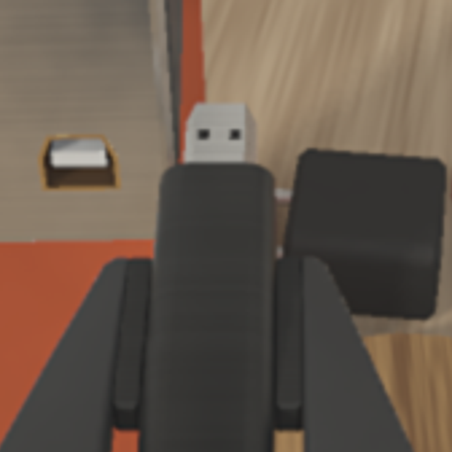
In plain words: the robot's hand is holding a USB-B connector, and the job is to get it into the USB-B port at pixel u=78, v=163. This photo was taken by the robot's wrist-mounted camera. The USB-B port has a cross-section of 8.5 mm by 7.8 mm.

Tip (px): (221, 125)
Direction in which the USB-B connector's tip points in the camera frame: [0.00, -0.62, 0.78]
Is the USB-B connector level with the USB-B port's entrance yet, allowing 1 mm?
Yes
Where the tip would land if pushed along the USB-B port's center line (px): (221, 123)
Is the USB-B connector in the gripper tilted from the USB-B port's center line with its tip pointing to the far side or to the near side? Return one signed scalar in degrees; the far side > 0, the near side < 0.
0
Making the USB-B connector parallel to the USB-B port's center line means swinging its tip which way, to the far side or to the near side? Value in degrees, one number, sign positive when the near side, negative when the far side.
0
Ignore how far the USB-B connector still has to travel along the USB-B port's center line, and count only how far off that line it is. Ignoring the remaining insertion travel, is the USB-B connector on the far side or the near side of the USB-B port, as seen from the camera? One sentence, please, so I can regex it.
It is on the near side.
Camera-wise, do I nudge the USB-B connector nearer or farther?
farther
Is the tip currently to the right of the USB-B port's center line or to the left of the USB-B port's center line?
Right
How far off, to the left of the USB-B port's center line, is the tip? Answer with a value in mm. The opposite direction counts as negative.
-16.6
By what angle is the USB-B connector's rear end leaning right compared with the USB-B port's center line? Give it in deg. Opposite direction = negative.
-2
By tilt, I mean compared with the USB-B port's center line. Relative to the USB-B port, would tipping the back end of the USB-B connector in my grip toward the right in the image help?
Yes
